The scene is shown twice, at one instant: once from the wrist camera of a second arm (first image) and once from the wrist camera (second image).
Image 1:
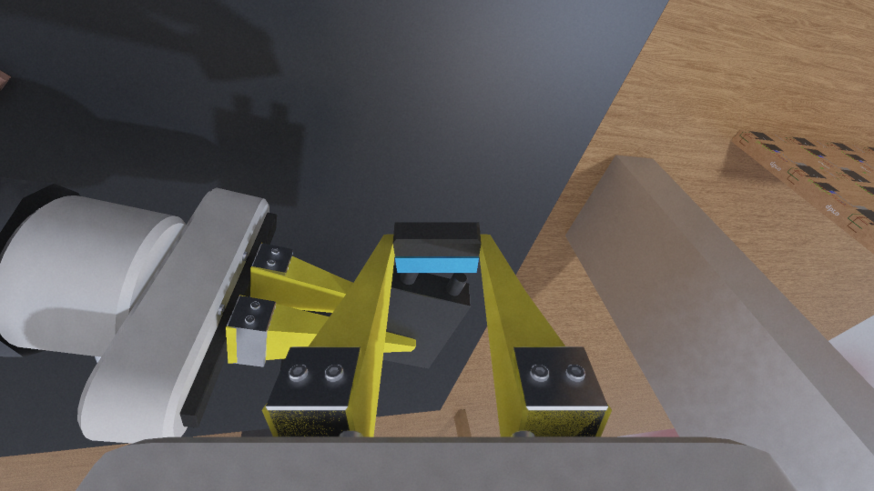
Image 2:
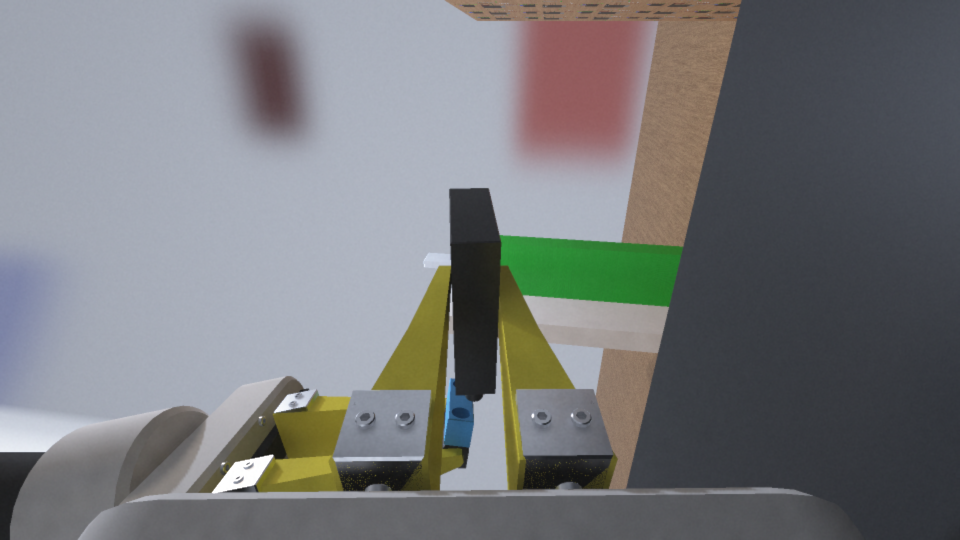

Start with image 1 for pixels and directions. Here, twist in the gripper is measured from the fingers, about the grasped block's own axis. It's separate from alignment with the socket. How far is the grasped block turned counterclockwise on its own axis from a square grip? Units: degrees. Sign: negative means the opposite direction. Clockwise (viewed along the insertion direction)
3

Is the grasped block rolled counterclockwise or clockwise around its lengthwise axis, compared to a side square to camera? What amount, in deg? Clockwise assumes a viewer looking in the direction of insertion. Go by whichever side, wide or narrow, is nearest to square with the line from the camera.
clockwise, 19°

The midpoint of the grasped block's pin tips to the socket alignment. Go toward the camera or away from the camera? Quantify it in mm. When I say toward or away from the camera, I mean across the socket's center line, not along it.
toward, 3.3 mm

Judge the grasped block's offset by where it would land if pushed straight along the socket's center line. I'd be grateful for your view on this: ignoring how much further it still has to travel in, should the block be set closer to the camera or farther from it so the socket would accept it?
closer

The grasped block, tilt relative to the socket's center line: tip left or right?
right

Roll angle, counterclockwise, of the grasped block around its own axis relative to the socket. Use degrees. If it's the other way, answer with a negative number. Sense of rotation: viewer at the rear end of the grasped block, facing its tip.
3

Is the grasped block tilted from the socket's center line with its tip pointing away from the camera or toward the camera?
away

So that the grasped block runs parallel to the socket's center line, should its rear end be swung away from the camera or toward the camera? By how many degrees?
away, 10°

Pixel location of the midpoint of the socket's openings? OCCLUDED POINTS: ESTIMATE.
(437, 263)

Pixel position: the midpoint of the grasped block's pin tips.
(437, 270)

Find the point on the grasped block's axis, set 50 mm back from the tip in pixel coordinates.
(408, 325)

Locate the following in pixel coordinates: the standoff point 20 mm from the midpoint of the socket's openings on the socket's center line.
(437, 284)

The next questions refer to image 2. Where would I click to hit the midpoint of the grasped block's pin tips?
(472, 374)

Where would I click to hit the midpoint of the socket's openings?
(461, 397)

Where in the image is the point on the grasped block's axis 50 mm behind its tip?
(472, 282)

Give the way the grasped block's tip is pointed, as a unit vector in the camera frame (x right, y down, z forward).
[-0.01, 0.84, 0.54]

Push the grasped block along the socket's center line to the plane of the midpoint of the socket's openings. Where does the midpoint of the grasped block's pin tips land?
(468, 398)

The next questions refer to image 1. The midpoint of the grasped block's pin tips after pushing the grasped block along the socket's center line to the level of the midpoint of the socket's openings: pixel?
(437, 256)

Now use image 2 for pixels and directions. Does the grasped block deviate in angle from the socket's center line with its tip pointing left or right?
right

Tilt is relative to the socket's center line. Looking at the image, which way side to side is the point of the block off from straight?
Right
